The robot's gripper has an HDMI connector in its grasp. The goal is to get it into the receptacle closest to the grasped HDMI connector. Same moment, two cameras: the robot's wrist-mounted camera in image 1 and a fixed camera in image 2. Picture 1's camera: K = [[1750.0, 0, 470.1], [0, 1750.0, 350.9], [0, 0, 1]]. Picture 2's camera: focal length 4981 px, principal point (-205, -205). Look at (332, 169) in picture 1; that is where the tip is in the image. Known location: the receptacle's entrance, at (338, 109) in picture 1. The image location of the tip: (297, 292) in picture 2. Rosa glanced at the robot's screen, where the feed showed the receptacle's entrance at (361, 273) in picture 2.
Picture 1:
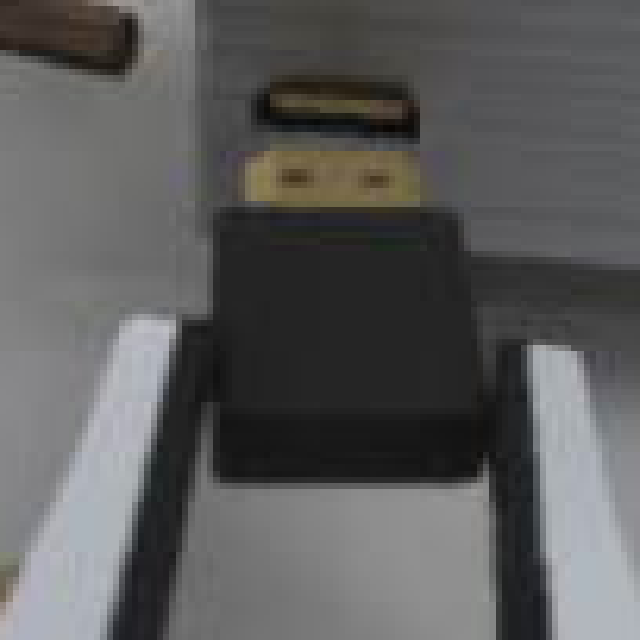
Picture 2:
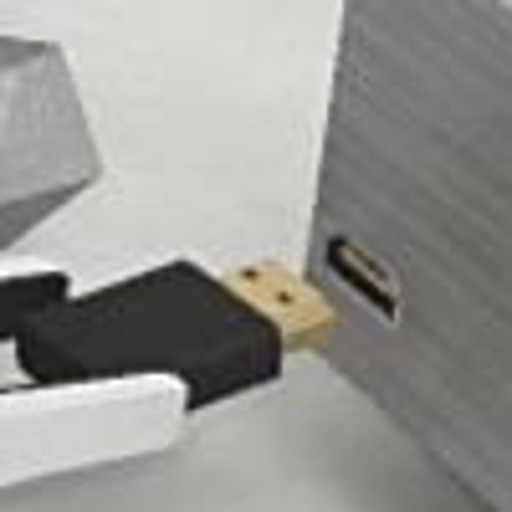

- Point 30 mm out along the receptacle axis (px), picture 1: (318, 303)
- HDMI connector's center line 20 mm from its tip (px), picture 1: (343, 335)
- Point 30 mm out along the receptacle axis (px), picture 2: (132, 310)
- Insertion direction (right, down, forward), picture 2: [0.89, -0.09, 0.45]
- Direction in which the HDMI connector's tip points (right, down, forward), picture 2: [0.84, -0.25, 0.47]
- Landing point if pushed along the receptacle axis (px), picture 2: (360, 282)
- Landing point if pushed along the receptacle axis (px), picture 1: (337, 121)
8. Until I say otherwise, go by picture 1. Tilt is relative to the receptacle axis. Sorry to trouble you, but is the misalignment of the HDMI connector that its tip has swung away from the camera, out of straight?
No
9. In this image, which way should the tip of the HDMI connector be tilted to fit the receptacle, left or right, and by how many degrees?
Right, 6 degrees
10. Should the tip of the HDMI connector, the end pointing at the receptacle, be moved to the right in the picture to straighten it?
Yes
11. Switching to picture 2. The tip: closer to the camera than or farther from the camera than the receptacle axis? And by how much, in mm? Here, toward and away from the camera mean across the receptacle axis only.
0.6 mm farther
